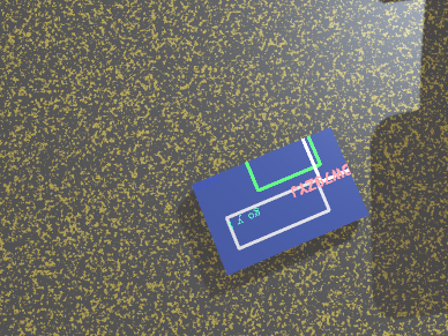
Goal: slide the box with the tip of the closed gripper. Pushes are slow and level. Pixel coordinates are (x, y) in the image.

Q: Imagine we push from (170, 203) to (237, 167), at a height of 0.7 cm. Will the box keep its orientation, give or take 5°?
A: No
